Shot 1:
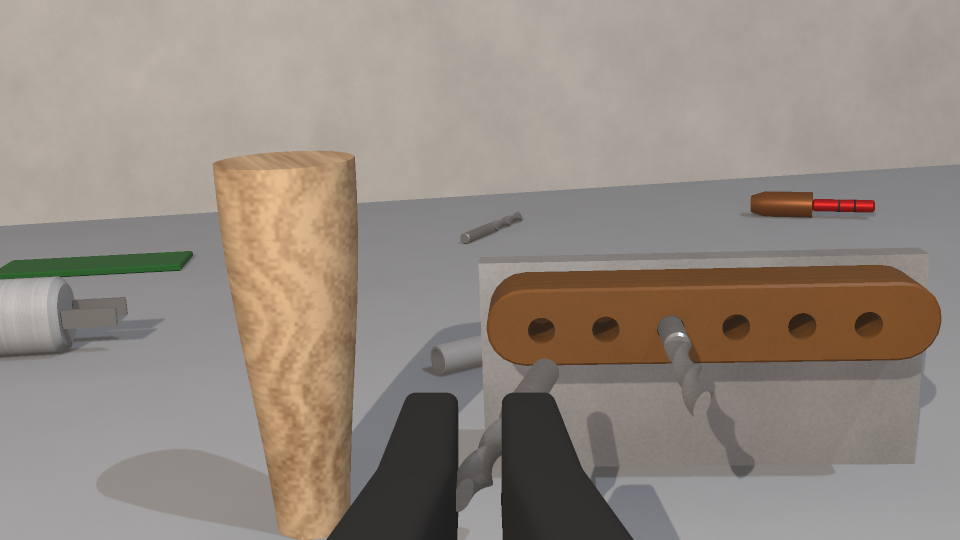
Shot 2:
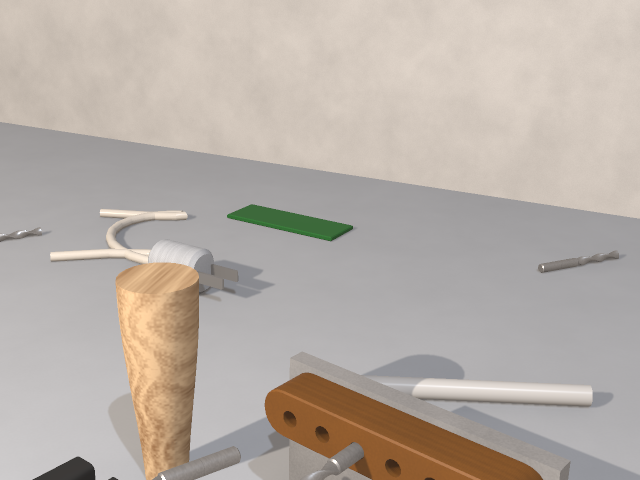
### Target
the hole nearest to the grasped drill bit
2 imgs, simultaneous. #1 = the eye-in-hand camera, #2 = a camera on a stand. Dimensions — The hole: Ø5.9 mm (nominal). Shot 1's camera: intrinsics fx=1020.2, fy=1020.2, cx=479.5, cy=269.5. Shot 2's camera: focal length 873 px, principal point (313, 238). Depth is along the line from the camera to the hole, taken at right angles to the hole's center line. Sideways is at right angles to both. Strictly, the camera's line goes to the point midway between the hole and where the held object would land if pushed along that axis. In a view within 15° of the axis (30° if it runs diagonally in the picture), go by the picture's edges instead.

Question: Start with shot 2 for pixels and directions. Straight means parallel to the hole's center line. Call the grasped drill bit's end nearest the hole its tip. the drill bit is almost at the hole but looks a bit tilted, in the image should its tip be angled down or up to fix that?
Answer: its tip should be angled up.
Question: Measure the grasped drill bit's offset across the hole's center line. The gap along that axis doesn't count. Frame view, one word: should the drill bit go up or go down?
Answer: up
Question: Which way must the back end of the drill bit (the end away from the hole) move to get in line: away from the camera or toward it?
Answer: Toward it
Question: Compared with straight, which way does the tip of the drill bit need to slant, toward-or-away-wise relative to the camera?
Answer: Away from the camera
